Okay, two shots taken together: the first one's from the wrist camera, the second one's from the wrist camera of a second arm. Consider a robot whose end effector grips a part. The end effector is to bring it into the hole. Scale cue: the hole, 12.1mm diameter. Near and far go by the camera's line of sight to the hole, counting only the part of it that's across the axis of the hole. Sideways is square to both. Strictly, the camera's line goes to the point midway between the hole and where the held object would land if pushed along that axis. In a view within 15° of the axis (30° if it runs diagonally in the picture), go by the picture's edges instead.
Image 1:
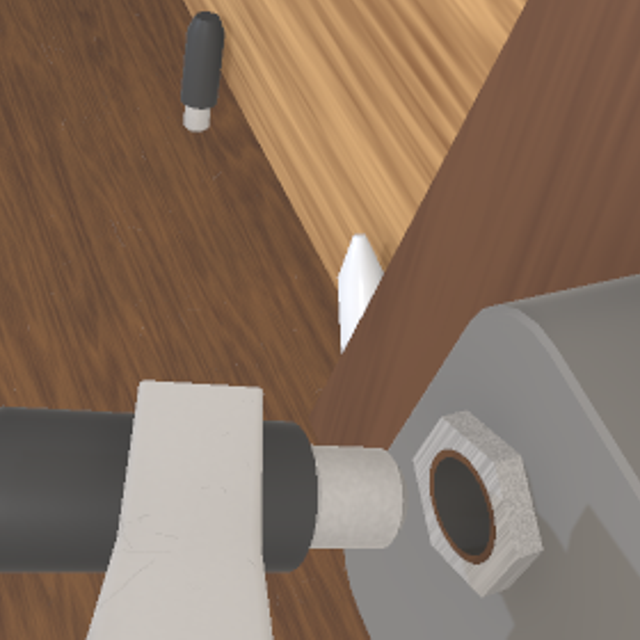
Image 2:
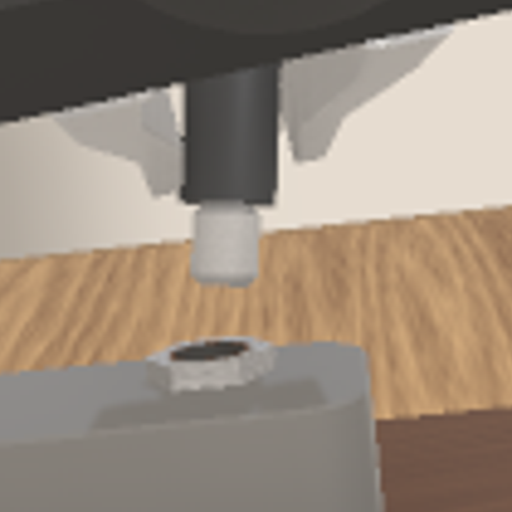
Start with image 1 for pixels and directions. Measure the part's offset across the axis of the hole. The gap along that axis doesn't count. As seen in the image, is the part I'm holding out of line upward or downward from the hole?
upward
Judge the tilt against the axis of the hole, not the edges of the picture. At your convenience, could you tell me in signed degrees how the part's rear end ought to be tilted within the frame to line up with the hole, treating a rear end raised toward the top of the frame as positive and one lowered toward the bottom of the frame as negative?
-14.5°
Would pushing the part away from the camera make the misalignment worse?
No
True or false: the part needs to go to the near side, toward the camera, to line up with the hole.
False
